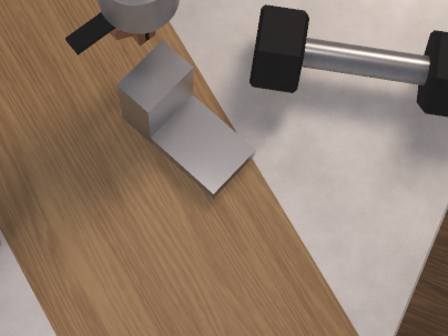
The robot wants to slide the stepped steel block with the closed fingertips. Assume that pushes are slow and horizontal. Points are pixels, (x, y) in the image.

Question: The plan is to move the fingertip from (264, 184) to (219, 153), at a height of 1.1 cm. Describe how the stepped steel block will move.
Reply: It slides along with almost no turn.
